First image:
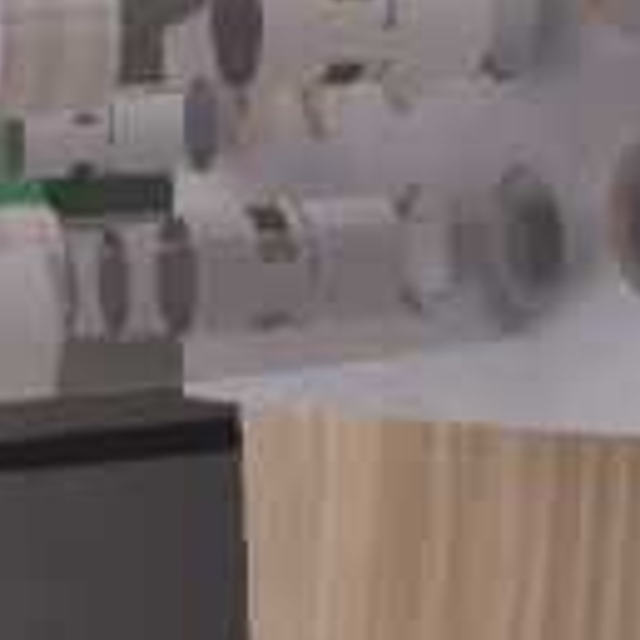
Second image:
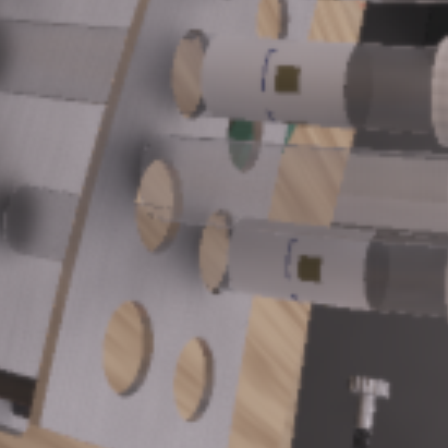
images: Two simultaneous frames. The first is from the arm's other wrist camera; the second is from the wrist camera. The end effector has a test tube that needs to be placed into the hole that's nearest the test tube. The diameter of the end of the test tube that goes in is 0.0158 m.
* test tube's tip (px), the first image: [505, 273]
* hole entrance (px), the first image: [523, 238]
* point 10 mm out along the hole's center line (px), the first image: [451, 246]
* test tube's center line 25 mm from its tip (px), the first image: [319, 297]
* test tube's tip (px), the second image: [157, 176]
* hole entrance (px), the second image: [160, 206]
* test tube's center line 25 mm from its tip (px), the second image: [278, 188]
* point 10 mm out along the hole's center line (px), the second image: [206, 212]
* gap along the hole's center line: 0 mm
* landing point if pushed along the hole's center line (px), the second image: [156, 176]
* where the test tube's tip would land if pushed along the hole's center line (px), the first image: [507, 273]
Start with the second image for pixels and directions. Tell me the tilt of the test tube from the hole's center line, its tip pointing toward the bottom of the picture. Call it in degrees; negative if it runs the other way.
1
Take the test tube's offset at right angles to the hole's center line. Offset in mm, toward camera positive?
2 mm
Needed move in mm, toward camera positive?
-2 mm
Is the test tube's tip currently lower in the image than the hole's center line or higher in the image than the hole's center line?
higher
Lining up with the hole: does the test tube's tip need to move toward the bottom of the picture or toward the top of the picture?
down
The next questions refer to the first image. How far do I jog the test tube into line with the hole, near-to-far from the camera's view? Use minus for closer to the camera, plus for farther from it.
-4 mm
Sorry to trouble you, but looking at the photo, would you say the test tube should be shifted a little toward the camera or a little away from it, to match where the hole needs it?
toward
